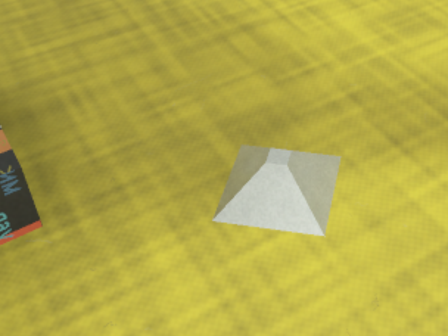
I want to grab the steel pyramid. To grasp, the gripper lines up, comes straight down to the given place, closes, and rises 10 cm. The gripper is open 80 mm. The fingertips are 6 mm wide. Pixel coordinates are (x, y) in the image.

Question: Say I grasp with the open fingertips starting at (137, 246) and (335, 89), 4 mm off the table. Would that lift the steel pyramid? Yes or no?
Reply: No
